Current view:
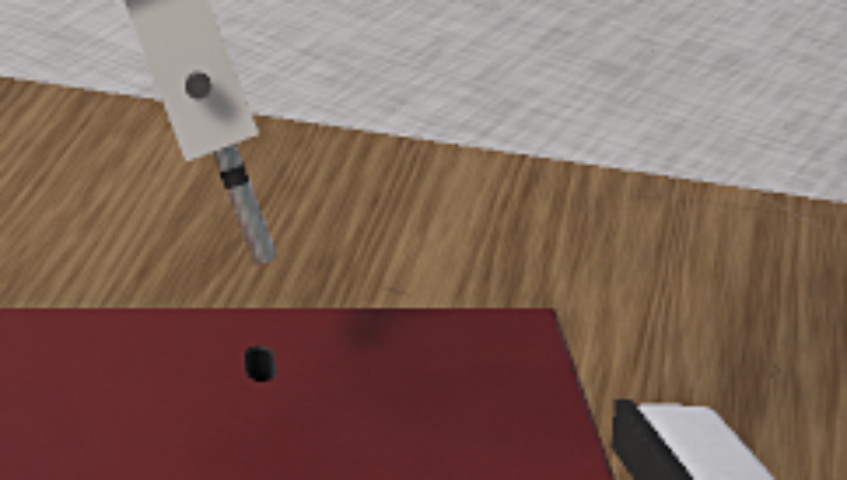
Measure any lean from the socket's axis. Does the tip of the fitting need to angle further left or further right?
Further left

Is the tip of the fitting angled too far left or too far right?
Too far right

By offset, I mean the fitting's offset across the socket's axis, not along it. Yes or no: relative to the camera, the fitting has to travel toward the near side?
No

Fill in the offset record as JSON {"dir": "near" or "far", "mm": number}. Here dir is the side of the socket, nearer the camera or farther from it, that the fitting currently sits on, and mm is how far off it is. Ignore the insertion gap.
{"dir": "near", "mm": 1.8}

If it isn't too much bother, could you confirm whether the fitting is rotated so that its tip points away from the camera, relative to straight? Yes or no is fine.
No

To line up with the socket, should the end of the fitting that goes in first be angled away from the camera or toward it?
away

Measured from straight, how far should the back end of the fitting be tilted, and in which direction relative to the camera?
22°, toward the camera
